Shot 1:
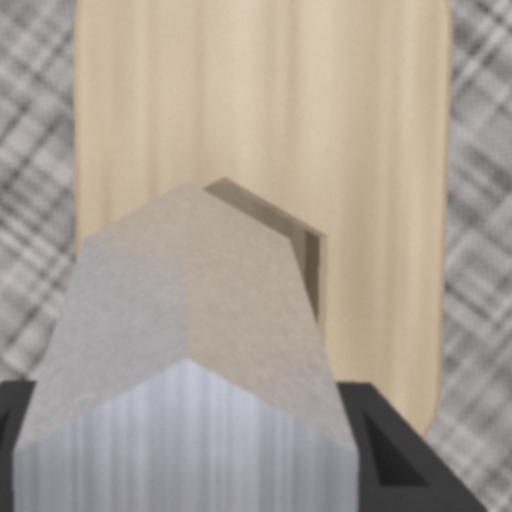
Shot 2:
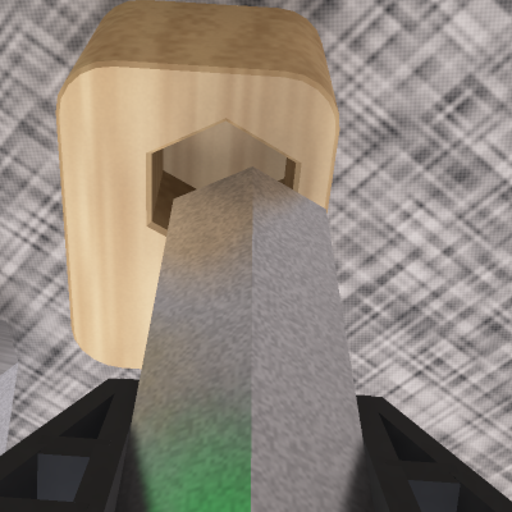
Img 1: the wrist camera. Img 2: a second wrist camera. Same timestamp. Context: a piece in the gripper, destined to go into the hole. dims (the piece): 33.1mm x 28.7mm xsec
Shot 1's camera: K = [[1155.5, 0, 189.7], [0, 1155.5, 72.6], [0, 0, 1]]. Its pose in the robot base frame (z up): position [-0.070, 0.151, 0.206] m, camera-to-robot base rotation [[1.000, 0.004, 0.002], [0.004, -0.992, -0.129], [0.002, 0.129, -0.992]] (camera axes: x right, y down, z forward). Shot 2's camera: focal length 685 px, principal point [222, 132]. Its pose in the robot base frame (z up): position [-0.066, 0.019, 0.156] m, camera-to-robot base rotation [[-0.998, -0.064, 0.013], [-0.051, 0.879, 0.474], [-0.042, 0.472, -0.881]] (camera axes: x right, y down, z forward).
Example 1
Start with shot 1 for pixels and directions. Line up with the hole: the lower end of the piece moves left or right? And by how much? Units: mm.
Right, 5.3 mm
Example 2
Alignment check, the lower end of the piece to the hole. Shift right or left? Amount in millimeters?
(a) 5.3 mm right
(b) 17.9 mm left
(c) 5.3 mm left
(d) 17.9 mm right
a
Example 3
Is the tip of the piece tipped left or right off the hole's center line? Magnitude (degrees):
0°
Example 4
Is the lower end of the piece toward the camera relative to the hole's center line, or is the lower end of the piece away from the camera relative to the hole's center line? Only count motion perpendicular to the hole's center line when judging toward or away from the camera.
Toward
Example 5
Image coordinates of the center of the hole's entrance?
[223, 293]
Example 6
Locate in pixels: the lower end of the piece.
[186, 296]
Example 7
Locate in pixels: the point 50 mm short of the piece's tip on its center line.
[186, 459]
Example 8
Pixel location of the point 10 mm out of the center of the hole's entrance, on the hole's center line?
[225, 315]
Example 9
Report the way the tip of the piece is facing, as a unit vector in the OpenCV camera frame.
[0.00, -0.13, 0.99]
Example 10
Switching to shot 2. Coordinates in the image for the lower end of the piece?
[246, 239]
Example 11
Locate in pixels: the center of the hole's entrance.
[221, 195]
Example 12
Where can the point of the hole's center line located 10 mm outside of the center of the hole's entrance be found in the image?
[219, 224]
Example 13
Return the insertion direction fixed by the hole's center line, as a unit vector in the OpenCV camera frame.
[0.04, -0.47, 0.88]
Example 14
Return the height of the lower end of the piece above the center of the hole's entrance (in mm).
10.3 mm
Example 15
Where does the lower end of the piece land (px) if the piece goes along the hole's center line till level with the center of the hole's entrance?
[247, 209]
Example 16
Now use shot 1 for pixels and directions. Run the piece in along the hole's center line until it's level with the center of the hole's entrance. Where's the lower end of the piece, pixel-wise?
[186, 274]
